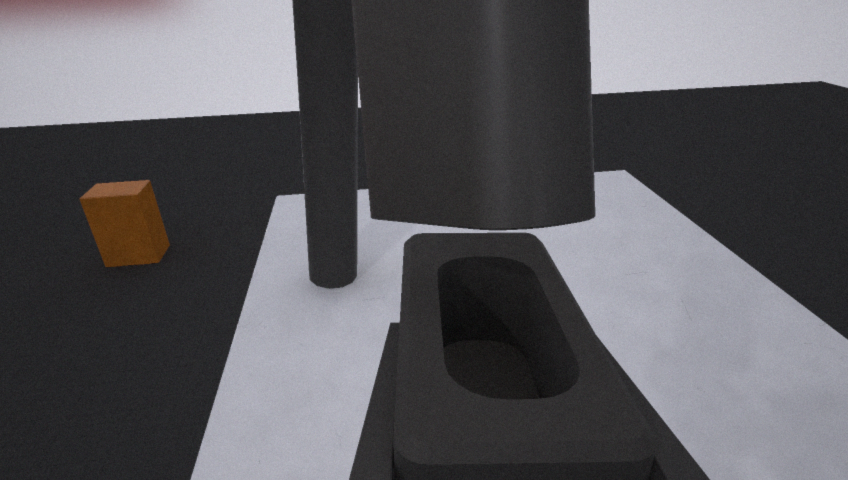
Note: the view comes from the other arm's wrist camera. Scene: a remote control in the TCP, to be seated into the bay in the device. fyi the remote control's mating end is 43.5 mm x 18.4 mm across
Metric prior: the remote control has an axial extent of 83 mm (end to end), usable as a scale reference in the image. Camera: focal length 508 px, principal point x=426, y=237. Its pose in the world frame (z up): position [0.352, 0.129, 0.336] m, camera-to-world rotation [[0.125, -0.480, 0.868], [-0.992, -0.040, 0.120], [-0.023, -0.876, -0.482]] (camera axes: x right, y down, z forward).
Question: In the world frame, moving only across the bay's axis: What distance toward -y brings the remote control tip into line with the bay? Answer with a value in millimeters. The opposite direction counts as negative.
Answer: 5.8

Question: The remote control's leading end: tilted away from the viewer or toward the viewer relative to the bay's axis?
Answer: toward

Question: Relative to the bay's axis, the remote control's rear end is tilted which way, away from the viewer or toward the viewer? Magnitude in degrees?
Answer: away, 15°

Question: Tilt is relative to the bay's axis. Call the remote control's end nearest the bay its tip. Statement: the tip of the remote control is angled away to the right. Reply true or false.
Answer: true

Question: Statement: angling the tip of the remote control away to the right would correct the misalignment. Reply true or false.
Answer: false

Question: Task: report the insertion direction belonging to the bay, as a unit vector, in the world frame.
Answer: [-0.11, 0.01, -0.99]

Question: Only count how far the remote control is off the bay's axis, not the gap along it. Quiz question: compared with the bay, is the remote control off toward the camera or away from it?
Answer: Toward it

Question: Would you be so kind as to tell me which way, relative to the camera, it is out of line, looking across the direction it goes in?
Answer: Toward the camera

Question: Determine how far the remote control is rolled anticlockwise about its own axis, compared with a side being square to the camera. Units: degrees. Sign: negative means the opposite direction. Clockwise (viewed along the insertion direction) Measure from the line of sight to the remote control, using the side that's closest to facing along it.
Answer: 36

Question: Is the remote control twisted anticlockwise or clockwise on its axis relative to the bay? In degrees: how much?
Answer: anticlockwise, 31°

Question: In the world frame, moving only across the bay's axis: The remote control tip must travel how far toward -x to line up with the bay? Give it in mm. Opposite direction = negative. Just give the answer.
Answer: -0.9

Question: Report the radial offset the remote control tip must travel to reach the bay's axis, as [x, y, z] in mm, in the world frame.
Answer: [0.9, -5.8, -0.2]

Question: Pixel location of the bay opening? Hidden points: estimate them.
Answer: x=496, y=311

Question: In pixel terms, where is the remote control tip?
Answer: x=466, y=217

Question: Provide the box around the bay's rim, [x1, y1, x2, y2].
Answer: [437, 256, 578, 399]

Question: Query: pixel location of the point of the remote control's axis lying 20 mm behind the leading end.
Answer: x=457, y=87

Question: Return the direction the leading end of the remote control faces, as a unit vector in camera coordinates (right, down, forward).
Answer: [0.07, 0.99, 0.13]

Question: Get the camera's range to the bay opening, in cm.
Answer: 8.9 cm

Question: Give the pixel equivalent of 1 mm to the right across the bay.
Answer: 5.9

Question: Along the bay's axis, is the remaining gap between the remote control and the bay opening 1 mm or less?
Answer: no

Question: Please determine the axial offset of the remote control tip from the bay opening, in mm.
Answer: 17.4 mm

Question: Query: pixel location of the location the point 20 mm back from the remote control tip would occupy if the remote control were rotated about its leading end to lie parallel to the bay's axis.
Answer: x=470, y=86

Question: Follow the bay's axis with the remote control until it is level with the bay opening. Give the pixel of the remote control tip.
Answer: x=463, y=311
